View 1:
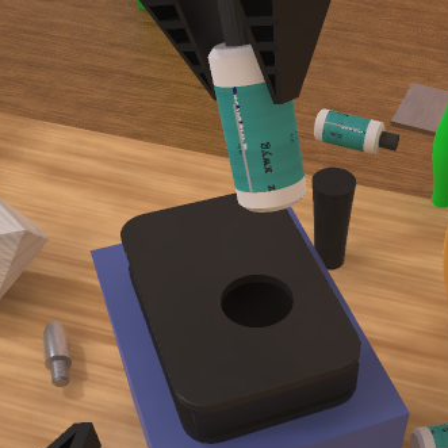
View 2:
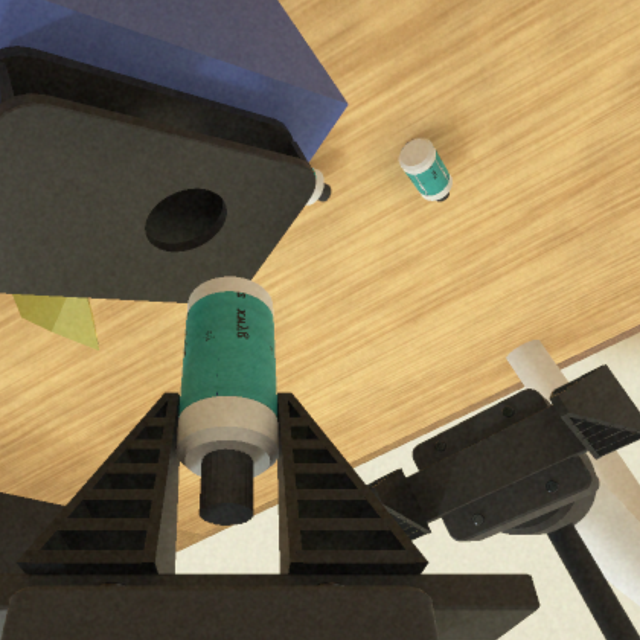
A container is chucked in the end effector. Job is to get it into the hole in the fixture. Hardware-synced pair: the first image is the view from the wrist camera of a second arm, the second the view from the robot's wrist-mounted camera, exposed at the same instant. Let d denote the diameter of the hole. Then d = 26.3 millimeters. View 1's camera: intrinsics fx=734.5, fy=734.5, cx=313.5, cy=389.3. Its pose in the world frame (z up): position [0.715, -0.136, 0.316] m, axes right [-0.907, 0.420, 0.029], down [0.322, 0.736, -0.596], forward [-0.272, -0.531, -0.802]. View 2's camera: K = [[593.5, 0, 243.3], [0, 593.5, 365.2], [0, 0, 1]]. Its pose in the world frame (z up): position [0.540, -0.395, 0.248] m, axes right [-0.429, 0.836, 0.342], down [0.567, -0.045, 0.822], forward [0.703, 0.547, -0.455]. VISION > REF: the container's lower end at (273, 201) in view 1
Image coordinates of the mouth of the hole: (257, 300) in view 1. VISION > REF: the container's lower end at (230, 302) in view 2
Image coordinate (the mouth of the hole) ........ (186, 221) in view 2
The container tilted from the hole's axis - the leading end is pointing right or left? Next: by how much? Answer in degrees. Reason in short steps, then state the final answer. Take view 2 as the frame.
Leading end at (230, 302)
50 mm back along its center line: (227, 472)
If it were straight, that would be at (304, 473)
The difference has a component of 68.4 px left
At about 4.56 px/mm, that's 68.4 / 4.56 = 15.0 mm
Its back end leans asin(15.0 / 50) = 17° that way, so its leading end points right
Answer: right, 17 deg

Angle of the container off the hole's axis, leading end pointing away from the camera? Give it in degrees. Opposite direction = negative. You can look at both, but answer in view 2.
+13

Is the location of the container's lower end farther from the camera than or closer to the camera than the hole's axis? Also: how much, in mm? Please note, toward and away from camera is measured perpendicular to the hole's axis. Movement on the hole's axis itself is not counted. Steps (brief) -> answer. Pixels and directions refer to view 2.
View 2: leading end at (230, 302), hole at (186, 221)
View 1: leading end at (273, 201), hole at (257, 300)
Let g be the gap along the axis, d the offset away from view 2's camera, and s the offset to the right in view 2
s ≈ 2.6 mm
In view 2 it looks 23.3 mm out along the axis: 0.75 g + 0.66 d - 0.01 s = 23.3
In view 1 it looks 31.5 mm out along the axis: 0.69 g - 0.62 d - 0.37 s = 31.5
Solving: g = 39.0 mm, d = -9.0 mm
Answer: closer, 9.0 mm
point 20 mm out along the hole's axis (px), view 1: (255, 259)
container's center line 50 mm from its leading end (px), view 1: (242, 32)
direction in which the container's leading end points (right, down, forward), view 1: [0.14, 0.82, 0.55]
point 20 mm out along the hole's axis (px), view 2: (207, 270)
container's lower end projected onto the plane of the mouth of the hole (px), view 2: (186, 199)
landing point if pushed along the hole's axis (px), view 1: (275, 287)
